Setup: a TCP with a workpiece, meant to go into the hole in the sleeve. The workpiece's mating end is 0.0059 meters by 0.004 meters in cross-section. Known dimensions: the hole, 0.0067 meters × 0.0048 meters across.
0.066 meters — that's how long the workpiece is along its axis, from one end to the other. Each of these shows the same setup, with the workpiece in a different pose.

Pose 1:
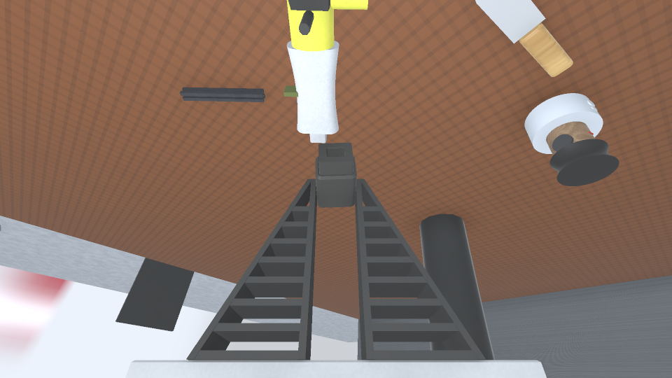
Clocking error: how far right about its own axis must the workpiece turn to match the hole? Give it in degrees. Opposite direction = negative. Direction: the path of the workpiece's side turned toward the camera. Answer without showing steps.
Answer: 5
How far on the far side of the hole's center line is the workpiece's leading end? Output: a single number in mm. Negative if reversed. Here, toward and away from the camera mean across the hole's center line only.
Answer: 7
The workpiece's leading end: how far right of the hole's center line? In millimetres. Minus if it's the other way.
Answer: -6

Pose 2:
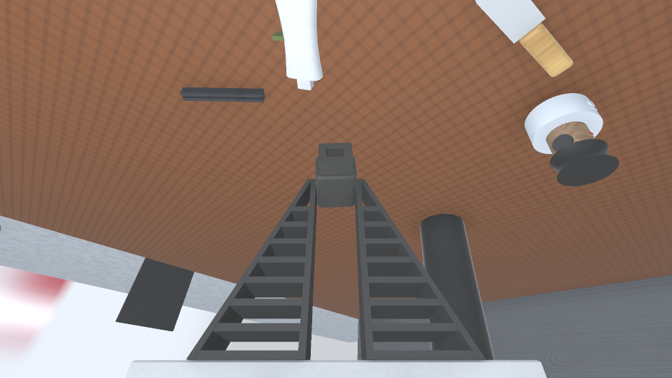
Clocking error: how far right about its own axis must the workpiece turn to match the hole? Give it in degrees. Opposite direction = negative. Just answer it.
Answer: 19
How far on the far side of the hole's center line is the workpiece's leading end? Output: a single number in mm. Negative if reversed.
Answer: 33
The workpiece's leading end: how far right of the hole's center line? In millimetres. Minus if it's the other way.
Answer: -10
